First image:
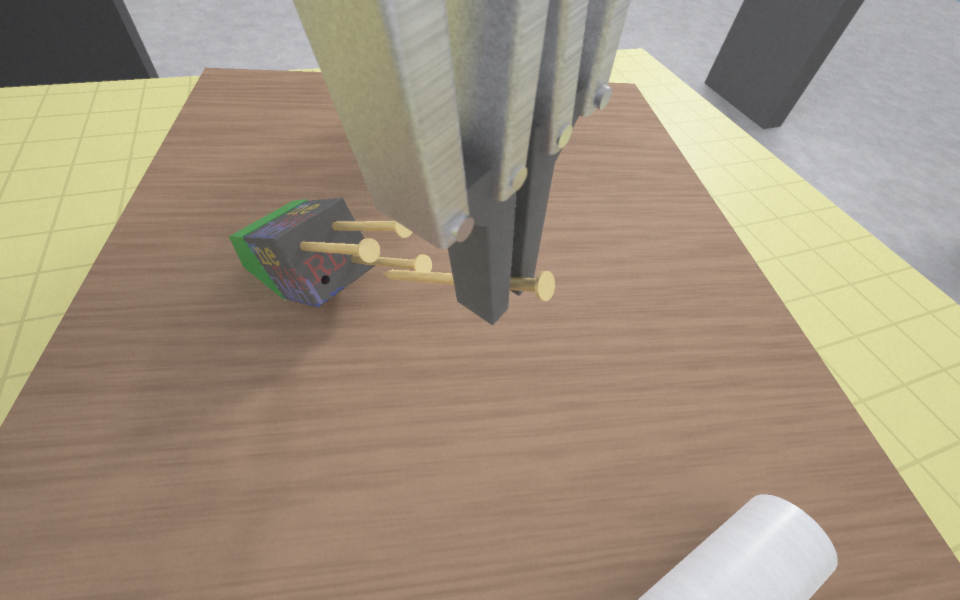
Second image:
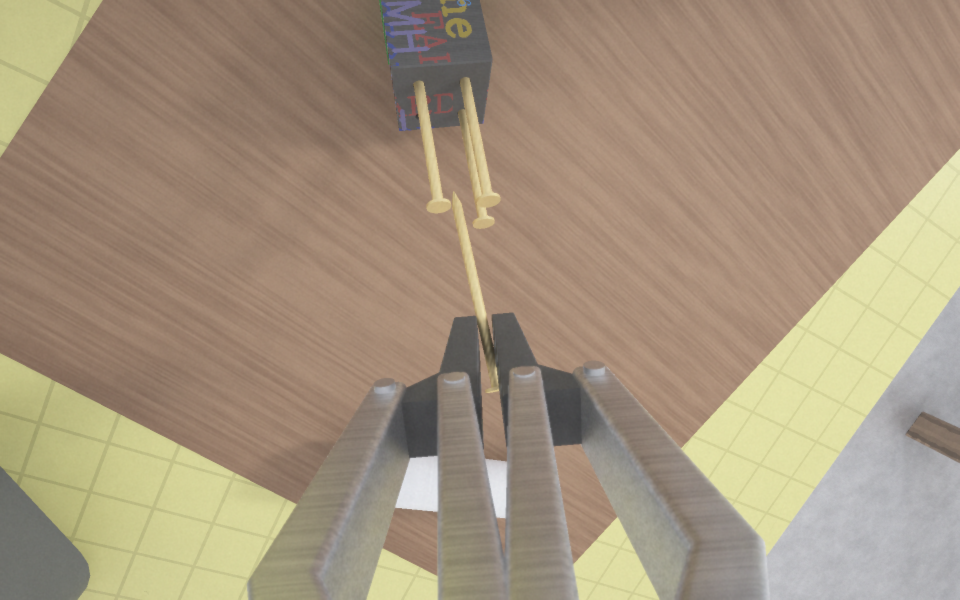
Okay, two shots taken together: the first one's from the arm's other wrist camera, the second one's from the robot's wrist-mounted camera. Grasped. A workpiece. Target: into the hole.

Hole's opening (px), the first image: [325, 279]
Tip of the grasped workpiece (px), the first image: [383, 273]
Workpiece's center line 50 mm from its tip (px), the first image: [484, 281]
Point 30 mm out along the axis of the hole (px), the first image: [364, 286]
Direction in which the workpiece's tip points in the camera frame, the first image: [-0.74, -0.08, 0.67]
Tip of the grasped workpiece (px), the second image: [453, 191]
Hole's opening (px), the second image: [420, 116]
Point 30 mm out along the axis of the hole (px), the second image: [432, 186]
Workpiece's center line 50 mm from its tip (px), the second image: [483, 325]
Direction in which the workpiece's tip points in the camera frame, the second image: [-0.21, -0.94, 0.26]
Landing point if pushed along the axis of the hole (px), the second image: [439, 112]
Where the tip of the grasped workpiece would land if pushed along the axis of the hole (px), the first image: [338, 268]

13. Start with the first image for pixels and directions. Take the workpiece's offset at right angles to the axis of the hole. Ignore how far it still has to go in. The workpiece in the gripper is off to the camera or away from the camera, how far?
Away from the camera, 4.8 mm.

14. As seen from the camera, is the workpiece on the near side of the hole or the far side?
far

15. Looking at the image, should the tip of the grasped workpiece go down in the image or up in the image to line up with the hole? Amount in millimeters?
Down, 5.6 mm

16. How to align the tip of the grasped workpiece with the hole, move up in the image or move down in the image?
Down

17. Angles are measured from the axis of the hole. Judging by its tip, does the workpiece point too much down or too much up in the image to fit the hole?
down

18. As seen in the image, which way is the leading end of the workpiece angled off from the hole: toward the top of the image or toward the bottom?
bottom

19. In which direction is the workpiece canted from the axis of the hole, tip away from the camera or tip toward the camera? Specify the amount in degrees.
Toward, 1°
